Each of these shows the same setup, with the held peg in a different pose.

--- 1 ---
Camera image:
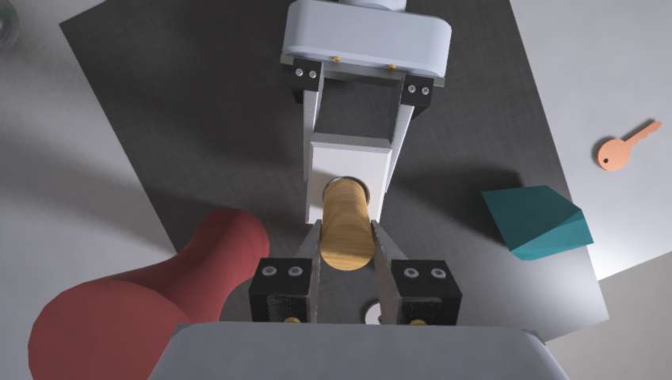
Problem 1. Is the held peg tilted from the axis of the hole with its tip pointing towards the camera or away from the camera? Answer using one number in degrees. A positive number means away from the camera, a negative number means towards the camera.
3
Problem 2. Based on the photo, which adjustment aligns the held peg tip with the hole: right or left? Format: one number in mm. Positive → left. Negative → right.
-0.9
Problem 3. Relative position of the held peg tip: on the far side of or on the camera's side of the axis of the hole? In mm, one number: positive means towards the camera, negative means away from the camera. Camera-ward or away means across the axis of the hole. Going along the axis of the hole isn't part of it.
0.1
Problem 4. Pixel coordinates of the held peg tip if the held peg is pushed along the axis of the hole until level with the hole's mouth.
(344, 197)
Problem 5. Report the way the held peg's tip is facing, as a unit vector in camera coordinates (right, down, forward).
[0.03, -0.40, 0.91]
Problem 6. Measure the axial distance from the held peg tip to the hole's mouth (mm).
0.8

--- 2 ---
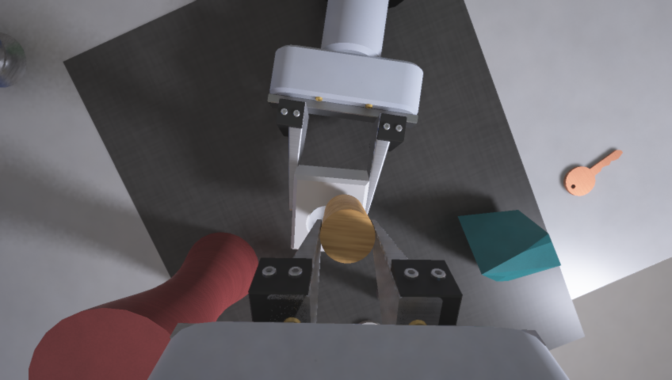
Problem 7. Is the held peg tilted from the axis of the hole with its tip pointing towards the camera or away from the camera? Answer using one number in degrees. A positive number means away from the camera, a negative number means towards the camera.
17
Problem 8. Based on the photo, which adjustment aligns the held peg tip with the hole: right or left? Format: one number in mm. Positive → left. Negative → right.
10.3
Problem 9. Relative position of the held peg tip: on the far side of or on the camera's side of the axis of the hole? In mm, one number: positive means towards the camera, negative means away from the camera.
12.7
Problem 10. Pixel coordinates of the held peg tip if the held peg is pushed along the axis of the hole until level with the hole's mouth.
(344, 207)
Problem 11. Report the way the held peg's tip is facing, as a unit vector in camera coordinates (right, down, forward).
[0.03, -0.11, 0.99]
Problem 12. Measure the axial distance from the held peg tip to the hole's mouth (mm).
8.5

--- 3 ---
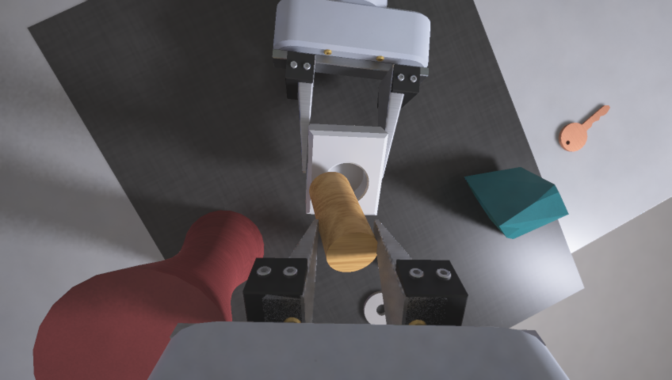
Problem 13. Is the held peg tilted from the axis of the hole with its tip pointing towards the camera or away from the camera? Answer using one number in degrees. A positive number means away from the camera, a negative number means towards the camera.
-11
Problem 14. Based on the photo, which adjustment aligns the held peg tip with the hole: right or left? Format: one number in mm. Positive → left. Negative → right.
-10.8
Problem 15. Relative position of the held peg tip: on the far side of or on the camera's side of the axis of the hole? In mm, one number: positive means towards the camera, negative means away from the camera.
3.3
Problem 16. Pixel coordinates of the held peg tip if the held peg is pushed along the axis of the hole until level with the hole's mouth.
(328, 184)
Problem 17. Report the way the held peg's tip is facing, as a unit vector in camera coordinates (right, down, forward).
[-0.19, -0.54, 0.82]
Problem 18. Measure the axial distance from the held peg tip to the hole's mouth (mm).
8.7

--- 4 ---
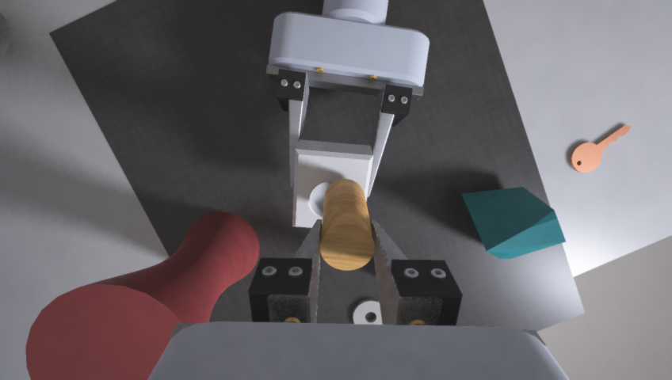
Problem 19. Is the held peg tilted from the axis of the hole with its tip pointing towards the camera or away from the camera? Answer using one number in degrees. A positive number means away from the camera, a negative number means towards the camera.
3
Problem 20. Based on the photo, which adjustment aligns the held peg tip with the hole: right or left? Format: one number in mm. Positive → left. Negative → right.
8.8
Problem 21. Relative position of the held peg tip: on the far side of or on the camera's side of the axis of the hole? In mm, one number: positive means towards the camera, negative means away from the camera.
6.5
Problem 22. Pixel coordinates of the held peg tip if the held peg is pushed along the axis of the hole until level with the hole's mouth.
(344, 192)
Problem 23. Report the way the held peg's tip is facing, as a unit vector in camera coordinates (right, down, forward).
[0.03, -0.40, 0.91]
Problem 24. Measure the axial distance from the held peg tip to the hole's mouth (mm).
7.6

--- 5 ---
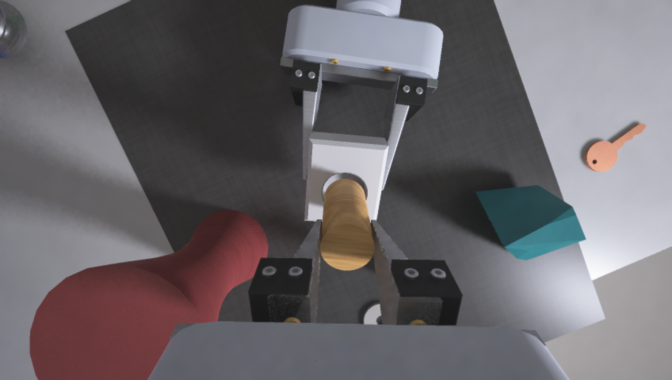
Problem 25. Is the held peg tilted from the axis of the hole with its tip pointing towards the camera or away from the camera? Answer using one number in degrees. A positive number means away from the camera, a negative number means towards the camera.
0
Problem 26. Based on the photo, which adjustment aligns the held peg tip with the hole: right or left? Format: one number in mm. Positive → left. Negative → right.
0.0
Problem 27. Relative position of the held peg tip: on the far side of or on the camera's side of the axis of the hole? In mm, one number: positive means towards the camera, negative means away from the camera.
0.0
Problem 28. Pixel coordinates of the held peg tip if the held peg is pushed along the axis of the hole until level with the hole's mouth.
(344, 193)
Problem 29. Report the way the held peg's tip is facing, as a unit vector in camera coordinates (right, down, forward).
[0.03, -0.40, 0.91]
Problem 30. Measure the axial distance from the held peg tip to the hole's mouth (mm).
6.1

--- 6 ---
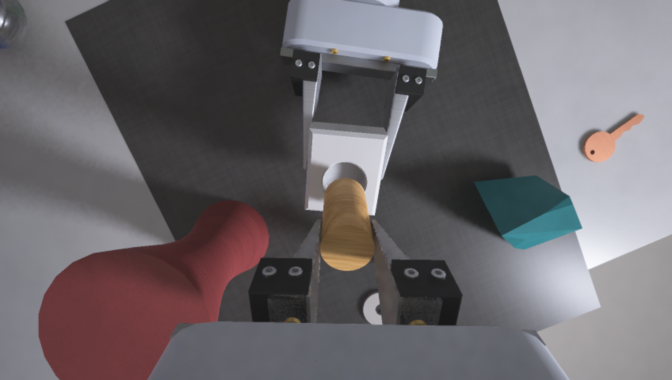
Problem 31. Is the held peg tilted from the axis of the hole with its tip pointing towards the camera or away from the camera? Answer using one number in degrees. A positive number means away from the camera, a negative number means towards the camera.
0
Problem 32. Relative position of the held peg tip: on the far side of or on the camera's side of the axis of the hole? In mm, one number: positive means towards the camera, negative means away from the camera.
-4.3
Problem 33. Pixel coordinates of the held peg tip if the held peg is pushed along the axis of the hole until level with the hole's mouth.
(344, 189)
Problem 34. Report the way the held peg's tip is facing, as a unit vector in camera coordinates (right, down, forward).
[0.03, -0.42, 0.91]
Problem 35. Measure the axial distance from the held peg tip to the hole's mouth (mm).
11.3

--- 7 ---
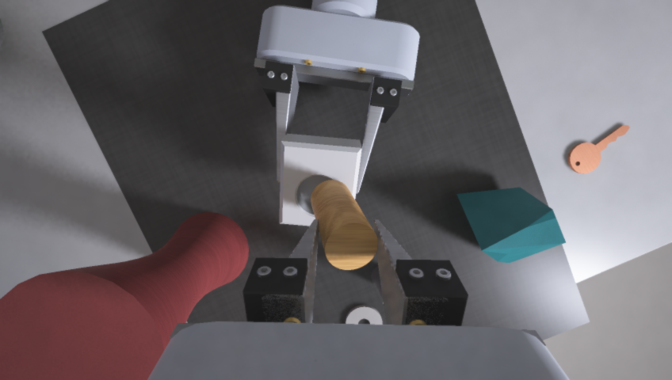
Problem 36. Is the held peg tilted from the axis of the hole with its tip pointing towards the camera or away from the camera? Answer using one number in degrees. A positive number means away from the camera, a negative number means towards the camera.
2
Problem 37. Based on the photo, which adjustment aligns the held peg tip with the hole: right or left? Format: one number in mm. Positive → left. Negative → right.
7.9
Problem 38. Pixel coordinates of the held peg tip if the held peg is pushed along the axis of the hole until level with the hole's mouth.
(330, 196)
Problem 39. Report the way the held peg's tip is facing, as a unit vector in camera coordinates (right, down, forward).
[-0.16, -0.38, 0.91]
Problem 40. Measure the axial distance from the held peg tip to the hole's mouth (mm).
3.0

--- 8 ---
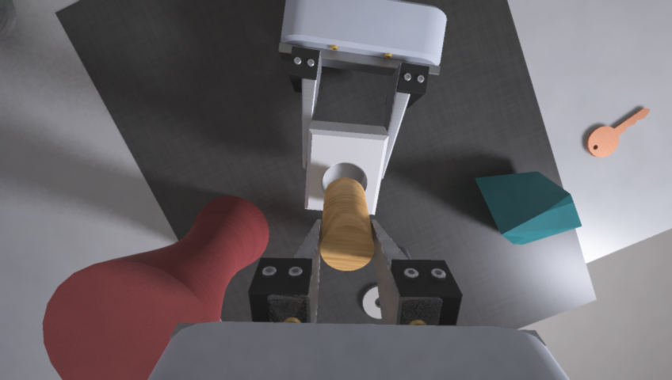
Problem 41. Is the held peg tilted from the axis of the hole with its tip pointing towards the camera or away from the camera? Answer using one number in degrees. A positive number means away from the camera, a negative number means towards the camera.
3
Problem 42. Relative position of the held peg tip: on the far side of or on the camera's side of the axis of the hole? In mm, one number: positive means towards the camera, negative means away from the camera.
-3.8
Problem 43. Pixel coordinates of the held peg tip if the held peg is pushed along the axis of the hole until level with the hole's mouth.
(344, 188)
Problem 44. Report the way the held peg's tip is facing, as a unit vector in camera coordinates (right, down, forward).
[0.03, -0.43, 0.90]
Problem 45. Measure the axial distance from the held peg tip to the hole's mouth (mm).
10.1
